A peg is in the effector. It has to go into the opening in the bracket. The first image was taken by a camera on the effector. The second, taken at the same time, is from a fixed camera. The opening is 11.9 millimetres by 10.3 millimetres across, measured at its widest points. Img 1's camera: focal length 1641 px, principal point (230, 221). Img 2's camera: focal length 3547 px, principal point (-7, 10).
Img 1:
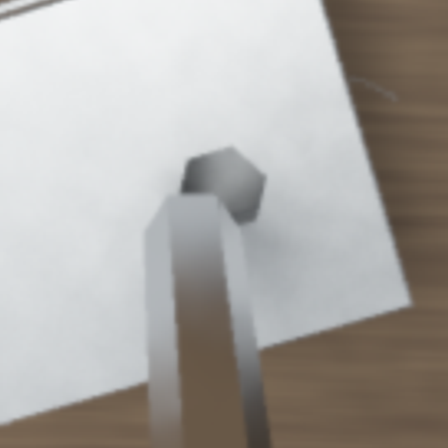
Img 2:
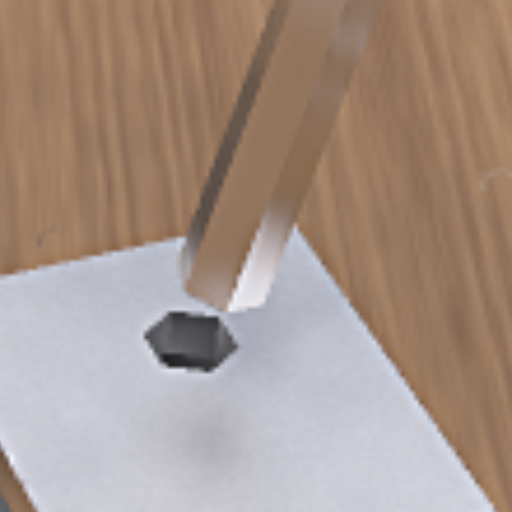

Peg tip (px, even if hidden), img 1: (191, 230)
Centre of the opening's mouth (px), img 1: (221, 189)
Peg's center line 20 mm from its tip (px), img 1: (199, 318)
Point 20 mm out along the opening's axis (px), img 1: (219, 233)
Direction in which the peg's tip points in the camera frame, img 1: [-0.06, -0.48, 0.88]
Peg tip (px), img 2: (218, 286)
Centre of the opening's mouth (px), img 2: (190, 341)
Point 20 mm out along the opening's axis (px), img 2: (205, 215)
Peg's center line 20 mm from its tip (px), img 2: (269, 152)
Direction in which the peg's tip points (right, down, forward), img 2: [-0.27, 0.83, 0.50]
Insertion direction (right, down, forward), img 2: [-0.05, 0.80, 0.59]
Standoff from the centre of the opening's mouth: 12 mm
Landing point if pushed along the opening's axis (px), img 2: (209, 359)
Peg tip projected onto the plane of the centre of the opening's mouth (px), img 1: (194, 204)
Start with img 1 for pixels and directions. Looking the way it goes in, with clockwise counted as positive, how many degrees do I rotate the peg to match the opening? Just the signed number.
-17
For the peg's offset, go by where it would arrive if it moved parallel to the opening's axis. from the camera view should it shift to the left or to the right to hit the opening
to the right
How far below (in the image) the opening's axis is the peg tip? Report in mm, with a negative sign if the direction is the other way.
+2
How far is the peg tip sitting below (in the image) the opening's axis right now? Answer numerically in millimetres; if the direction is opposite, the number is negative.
+2
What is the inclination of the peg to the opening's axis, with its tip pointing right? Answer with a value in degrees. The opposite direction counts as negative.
-4
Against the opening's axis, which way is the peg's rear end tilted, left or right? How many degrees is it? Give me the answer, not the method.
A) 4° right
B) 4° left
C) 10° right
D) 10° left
A
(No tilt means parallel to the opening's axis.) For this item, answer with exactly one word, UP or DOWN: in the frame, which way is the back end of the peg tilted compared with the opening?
DOWN
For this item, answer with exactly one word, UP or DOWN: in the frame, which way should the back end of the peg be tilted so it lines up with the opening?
UP
